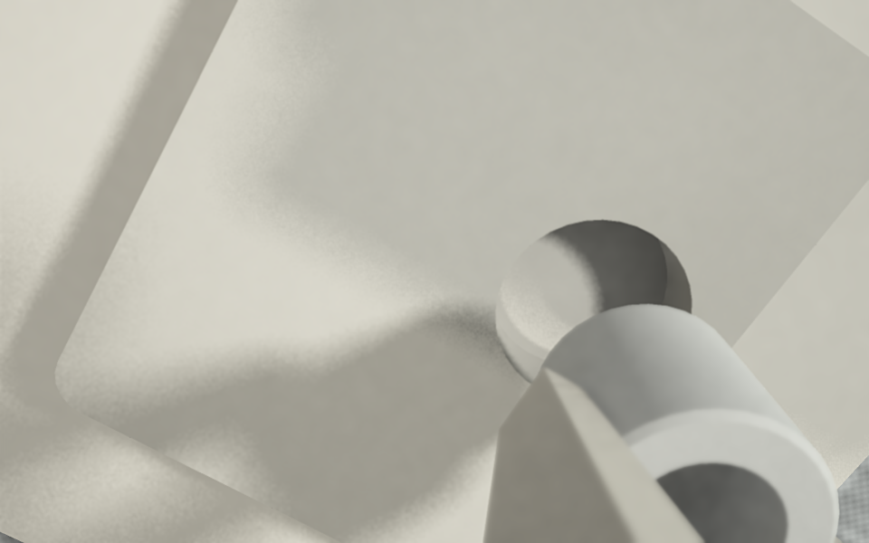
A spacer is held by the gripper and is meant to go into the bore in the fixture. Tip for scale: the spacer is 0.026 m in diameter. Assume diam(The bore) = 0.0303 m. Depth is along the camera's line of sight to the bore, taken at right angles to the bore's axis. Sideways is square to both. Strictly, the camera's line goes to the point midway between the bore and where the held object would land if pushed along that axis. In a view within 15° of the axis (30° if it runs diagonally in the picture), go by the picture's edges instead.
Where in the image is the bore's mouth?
(593, 314)
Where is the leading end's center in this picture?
(636, 400)
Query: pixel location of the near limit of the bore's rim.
(551, 231)
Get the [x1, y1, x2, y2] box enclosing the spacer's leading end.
[532, 305, 740, 487]
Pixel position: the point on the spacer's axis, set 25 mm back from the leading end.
(699, 529)
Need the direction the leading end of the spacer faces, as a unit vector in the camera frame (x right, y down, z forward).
[0.00, -0.33, 0.94]
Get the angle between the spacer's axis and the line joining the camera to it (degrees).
32°
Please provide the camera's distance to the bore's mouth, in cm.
12.3 cm
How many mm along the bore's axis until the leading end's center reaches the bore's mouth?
24.4 mm
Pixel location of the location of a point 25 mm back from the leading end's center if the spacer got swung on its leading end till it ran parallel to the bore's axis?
(700, 528)
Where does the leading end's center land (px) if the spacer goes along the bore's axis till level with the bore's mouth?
(597, 323)
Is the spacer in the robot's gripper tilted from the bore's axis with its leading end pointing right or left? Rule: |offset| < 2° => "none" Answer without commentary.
none
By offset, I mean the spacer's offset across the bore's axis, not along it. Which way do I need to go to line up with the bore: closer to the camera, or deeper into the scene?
Closer to the camera.
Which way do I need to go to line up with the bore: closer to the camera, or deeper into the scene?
Closer to the camera.
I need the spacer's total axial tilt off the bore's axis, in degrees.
0°
